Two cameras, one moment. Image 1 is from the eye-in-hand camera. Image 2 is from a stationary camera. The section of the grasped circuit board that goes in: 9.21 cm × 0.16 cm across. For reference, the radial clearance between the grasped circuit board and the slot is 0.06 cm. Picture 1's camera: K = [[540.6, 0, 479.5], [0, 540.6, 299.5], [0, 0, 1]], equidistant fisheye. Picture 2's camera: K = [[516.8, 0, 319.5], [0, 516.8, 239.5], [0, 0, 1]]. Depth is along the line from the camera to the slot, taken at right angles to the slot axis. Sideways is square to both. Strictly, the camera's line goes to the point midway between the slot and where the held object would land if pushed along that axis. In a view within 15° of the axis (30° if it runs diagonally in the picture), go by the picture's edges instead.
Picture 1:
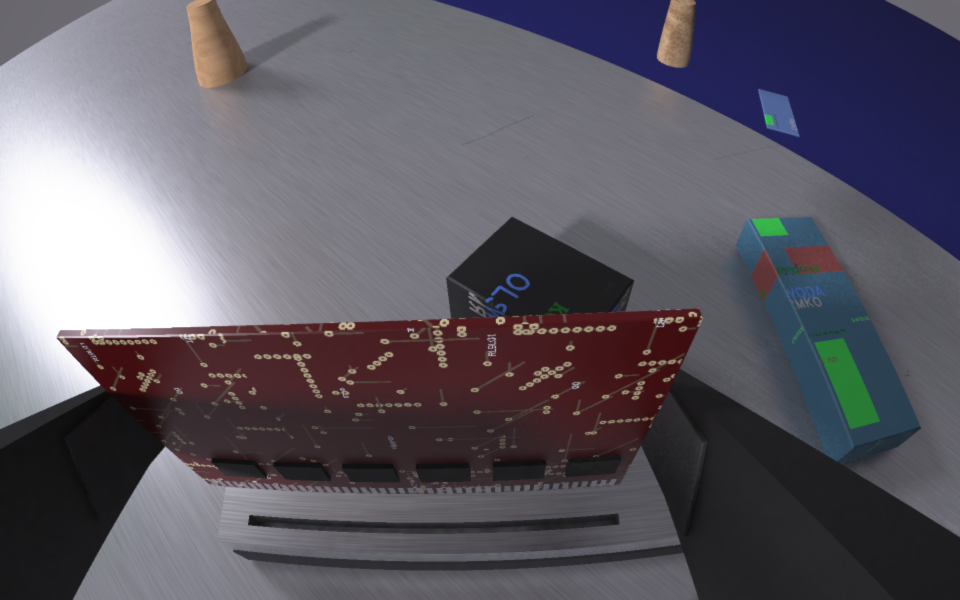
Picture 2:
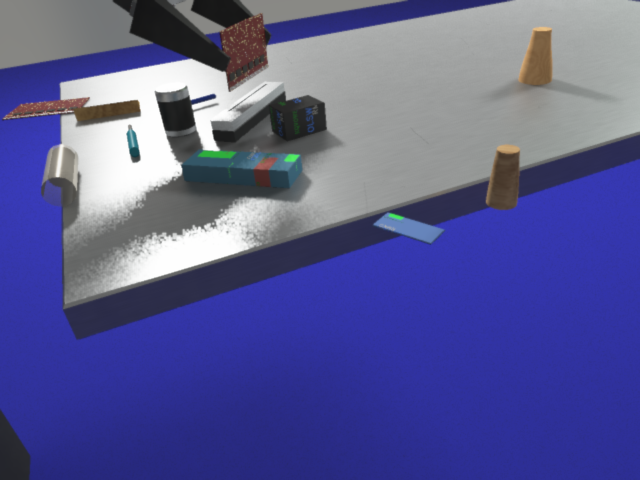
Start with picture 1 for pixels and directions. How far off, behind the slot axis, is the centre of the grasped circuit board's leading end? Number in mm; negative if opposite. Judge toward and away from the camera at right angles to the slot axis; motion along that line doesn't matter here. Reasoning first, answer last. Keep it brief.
Picture 1: lower end at [403, 490], slot at [426, 528]
Picture 2: lower end at [249, 78], slot at [248, 96]
Let g be the gap along the axis, d the offset away from picture 1's camera, and s the offset to the right in picture 1
s ≈ -0.9 mm
In picture 1 it looks 9.4 mm out along the axis: 0.27 g + 0.96 d + 0.01 s = 9.4
In picture 2 it looks 18.3 mm out along the axis: 0.96 g - 0.01 d - 0.29 s = 18.3
Solving: g = 18.8 mm, d = 4.5 mm
Final answer: 4.5
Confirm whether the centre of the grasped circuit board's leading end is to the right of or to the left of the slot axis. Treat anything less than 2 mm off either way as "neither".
neither
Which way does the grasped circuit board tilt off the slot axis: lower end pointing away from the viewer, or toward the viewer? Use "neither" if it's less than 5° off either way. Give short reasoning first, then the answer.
If it were straight, the grasped circuit board would be seen about 20° from end-on
It's seen about 22° from end-on
Its top leans 22 - 20 = 2° away from the viewer, so its lower end points toward the viewer
Final answer: neither
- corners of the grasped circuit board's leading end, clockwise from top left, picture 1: [220, 479], [608, 478], [609, 485], [219, 486]
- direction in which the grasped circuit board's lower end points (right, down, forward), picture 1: [0.04, 0.64, 0.77]
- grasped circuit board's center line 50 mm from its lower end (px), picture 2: [243, 30]
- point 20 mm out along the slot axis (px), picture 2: [245, 78]
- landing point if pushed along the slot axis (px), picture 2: [252, 96]
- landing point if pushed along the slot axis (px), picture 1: [415, 514]
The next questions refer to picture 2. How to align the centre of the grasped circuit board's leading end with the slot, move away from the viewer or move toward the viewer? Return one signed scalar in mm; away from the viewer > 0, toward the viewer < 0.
-0.7
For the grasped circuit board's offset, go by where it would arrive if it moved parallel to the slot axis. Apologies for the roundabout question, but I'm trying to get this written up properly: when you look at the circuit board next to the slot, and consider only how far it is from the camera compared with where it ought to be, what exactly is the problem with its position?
It's too far from the camera
